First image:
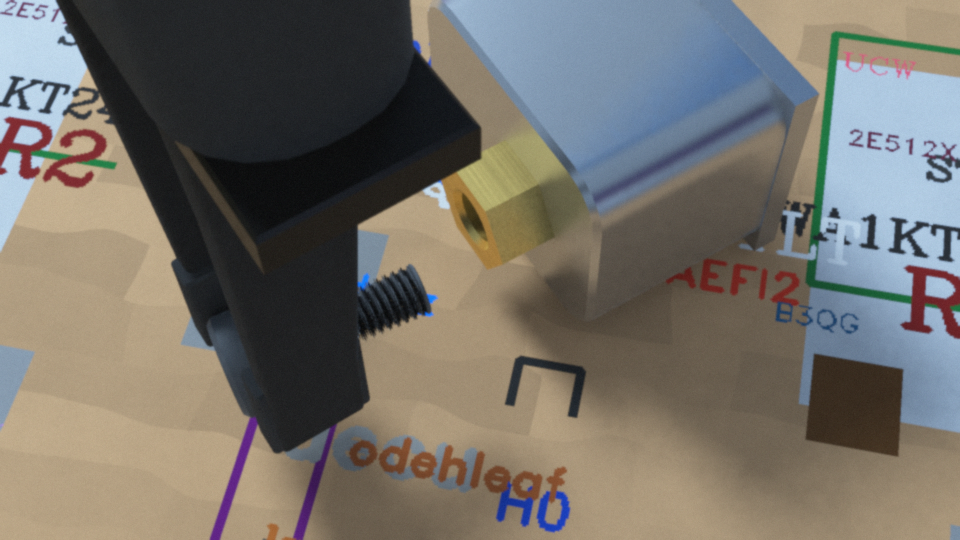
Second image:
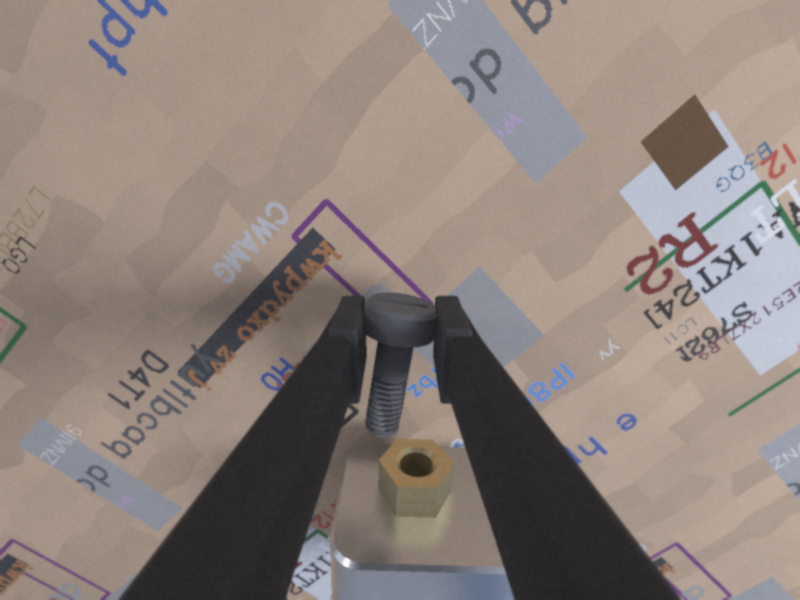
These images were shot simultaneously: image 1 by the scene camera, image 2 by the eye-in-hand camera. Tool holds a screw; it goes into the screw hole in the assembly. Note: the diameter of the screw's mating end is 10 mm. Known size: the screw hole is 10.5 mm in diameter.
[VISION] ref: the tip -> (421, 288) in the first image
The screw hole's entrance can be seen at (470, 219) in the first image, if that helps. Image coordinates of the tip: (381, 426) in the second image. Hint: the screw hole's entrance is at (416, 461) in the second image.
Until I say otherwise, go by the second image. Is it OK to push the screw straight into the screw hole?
Not yet. Tilt the screw's tail end 6.7° to the left and 2.7° toward the viewer, pivoting on its tip. Shift the screw 10.9 mm to the right and 5.6 mm away from the viewer. Then push it straight in.
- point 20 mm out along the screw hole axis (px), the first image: (377, 267)
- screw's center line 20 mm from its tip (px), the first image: (317, 331)
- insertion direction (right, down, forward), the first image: [0.86, -0.45, 0.25]
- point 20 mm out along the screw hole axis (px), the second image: (420, 406)
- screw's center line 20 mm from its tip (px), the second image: (392, 363)
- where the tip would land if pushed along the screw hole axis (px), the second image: (380, 472)
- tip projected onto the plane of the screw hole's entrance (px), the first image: (500, 246)
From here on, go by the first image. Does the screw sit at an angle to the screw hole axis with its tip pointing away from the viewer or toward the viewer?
toward
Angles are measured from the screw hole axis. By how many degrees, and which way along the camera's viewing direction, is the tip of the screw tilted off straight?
5.5° toward the camera
